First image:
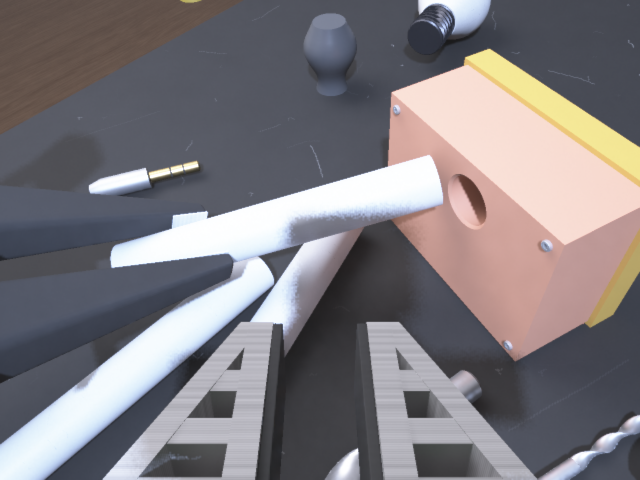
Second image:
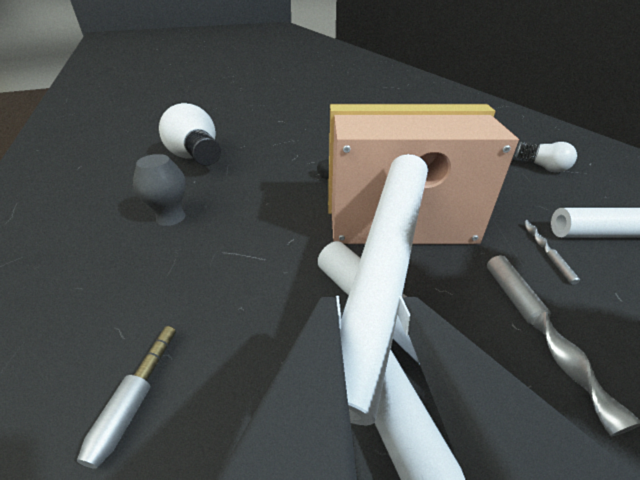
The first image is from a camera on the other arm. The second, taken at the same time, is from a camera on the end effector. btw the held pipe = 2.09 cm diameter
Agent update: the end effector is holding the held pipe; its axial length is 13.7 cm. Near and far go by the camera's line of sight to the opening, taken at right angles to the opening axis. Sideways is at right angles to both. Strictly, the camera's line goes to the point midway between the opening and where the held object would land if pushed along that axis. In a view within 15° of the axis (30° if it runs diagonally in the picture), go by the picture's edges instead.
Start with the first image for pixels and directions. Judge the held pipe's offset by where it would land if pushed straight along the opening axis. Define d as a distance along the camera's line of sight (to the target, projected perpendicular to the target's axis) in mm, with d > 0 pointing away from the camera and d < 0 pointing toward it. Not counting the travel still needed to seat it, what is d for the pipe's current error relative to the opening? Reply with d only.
7

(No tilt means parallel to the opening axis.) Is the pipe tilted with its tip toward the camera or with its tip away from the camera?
It's tilted 20° with its tip toward the camera.

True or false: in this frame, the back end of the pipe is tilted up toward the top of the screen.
True

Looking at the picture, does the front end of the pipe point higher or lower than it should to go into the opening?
lower

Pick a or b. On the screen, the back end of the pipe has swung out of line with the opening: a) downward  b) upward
b

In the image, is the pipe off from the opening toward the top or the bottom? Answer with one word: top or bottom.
top

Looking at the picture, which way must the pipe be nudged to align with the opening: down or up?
Down
